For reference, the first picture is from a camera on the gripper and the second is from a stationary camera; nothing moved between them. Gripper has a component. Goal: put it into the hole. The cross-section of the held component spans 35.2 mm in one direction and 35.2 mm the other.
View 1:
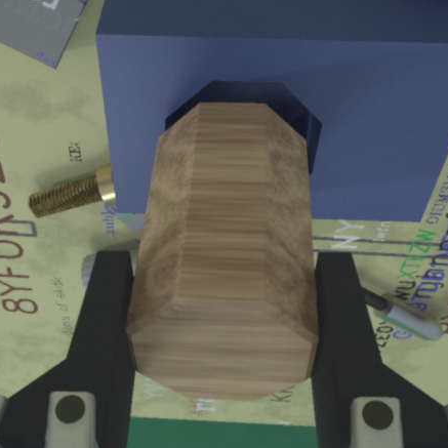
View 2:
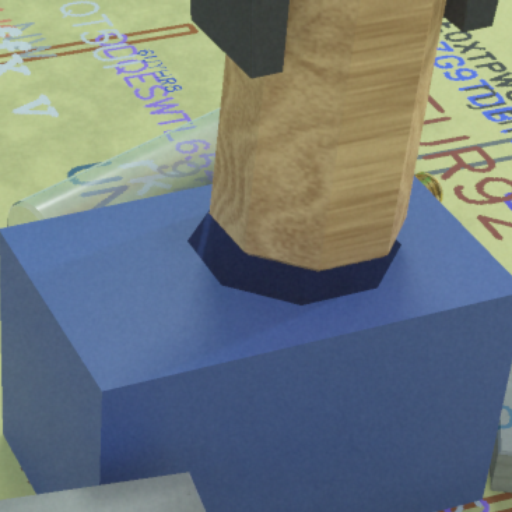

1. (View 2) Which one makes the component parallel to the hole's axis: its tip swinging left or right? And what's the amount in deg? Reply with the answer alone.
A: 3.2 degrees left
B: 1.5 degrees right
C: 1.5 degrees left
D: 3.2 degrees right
B
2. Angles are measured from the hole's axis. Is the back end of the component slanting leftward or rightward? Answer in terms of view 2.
It slants rightward.
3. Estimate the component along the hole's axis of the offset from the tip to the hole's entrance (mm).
4.4 mm
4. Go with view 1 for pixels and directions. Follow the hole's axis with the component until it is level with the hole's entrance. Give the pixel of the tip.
[231, 147]
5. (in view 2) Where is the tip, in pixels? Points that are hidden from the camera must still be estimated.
[307, 220]
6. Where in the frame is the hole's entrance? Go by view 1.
[241, 147]
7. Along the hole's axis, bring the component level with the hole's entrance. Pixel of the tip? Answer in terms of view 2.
[304, 239]
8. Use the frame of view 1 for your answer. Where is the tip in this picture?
[231, 159]
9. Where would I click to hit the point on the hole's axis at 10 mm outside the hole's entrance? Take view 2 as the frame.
[298, 199]
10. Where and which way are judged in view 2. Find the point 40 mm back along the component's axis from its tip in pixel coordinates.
[334, 29]
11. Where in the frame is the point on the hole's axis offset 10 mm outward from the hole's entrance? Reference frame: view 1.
[241, 173]
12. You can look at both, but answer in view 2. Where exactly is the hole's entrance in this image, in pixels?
[294, 242]
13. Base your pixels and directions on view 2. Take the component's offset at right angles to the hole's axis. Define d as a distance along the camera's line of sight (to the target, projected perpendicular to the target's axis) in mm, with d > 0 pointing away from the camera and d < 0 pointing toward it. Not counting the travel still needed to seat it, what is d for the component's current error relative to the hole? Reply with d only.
1.5
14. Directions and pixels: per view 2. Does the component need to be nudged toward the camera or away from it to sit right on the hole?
Toward it
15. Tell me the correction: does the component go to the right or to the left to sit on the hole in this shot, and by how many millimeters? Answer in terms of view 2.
To the left, 2.0 millimeters
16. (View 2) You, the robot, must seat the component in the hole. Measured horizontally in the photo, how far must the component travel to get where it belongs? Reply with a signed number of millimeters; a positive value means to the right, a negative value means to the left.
-2.0 mm
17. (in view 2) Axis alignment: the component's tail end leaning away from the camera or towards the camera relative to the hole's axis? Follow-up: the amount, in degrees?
Away, 1.8 degrees
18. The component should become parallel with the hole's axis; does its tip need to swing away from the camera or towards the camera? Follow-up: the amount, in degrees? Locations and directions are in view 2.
Away, 1.8 degrees
